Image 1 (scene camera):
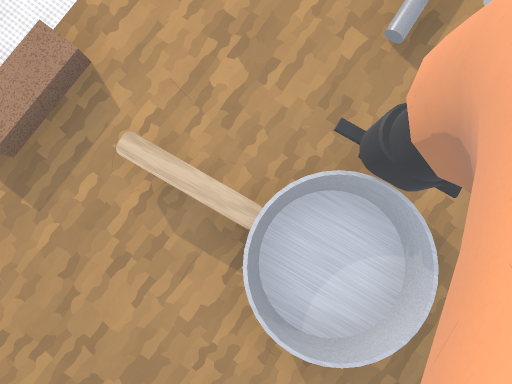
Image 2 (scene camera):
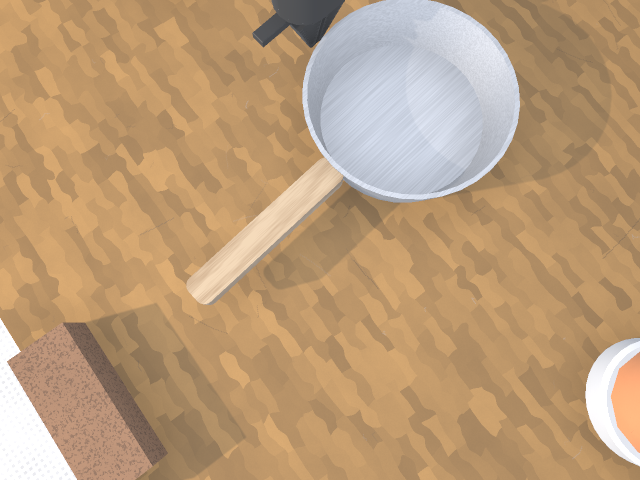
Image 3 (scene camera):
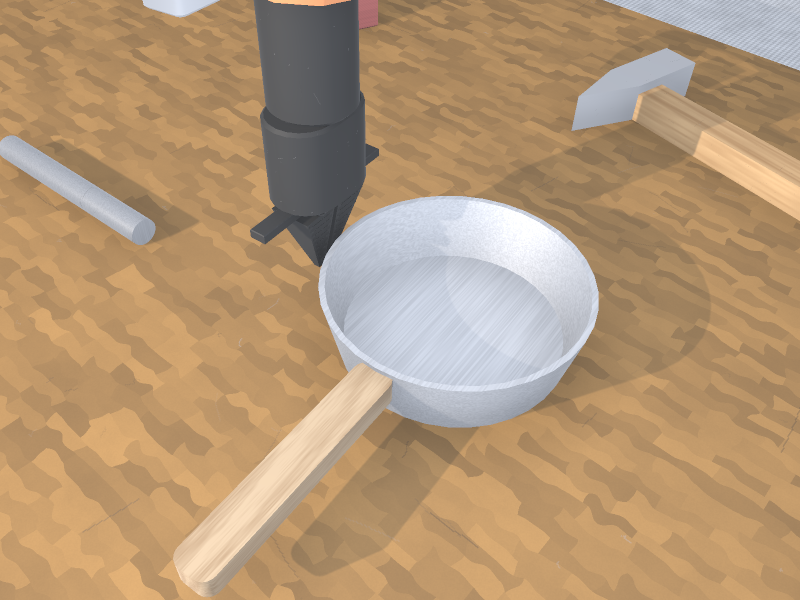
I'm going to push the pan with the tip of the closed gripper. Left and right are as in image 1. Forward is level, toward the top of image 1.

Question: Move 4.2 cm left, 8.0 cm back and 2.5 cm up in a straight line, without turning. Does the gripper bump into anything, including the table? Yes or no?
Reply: Yes
